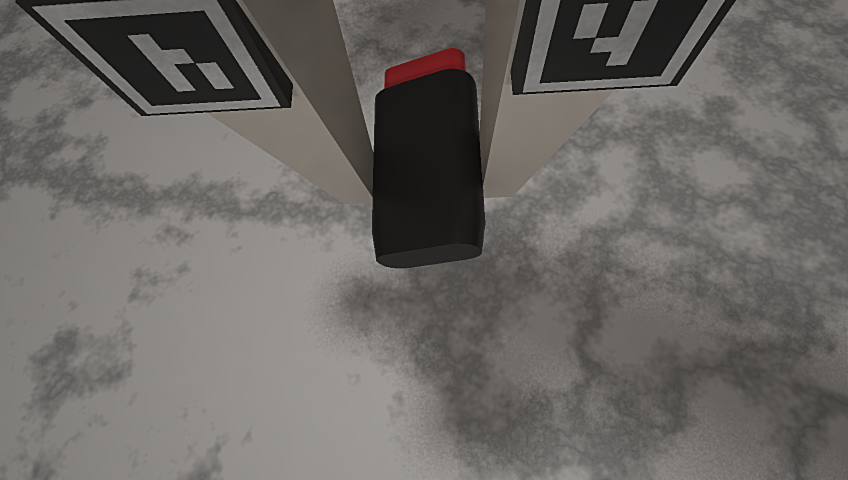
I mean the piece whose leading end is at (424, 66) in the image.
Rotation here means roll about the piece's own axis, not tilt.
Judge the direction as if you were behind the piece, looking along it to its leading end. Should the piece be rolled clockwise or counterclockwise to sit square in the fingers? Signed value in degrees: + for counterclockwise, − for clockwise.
-20
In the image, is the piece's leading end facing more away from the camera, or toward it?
away
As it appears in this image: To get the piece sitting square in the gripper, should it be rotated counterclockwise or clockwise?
clockwise
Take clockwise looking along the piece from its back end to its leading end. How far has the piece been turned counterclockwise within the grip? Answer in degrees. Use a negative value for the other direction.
20
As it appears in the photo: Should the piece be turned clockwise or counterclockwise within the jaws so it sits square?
clockwise
